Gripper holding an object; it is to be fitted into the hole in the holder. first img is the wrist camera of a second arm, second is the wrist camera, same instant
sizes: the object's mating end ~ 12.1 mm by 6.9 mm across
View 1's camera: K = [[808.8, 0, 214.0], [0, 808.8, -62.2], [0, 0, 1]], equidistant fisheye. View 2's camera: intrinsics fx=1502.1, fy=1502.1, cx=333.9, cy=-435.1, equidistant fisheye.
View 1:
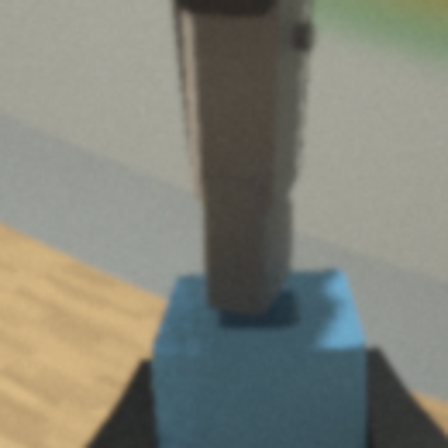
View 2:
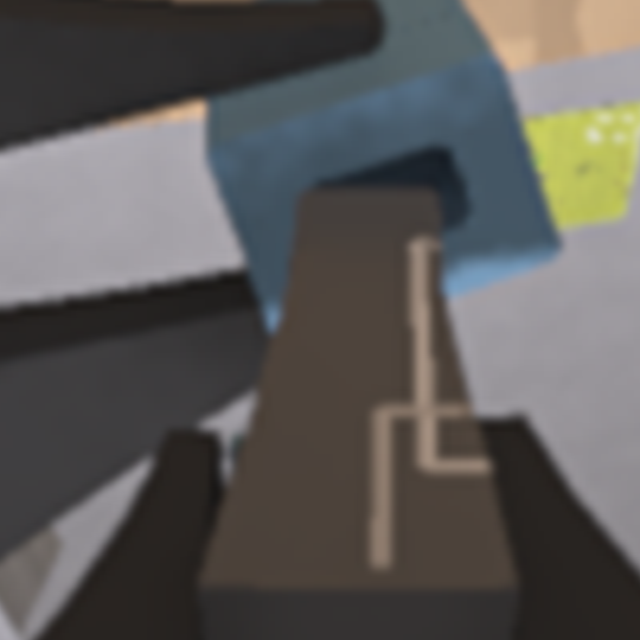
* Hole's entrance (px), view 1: [259, 307]
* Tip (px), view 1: [250, 289]
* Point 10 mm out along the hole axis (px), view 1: [255, 226]
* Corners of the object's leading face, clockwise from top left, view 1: [239, 265], [292, 272], [262, 316], [204, 307]
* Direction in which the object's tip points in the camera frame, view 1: [0.02, 1.00, 0.04]
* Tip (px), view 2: [367, 220]
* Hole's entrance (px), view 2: [388, 207]
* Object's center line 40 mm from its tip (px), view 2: [361, 517]
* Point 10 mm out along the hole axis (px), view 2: [404, 256]
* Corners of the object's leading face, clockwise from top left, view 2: [299, 187], [435, 187], [434, 252], [300, 252]
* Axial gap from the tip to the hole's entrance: 3 mm
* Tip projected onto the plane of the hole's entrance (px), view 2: [363, 206]
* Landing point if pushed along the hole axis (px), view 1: [251, 313]

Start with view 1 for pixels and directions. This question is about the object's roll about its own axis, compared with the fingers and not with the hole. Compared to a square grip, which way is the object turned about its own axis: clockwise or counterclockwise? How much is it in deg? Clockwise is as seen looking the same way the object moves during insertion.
Clockwise, 2°

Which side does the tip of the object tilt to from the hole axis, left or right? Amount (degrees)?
Left, 2°

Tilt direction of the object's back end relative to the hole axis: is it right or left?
Right

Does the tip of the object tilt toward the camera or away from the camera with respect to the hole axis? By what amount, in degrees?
Away, 8°

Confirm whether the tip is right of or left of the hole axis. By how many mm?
Left, 1 mm

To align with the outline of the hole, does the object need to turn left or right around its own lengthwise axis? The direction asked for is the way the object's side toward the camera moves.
Right

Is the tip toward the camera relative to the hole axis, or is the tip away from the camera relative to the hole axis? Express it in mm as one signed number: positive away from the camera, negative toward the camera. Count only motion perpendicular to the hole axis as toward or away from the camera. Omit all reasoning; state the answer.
-2

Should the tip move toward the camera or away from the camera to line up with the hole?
Away

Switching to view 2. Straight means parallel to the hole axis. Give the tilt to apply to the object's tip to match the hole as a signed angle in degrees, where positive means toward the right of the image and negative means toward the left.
-8°

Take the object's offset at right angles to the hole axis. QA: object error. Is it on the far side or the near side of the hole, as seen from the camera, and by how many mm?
Near side, 1 mm

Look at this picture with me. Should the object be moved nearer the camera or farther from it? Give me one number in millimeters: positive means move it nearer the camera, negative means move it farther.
-1 mm
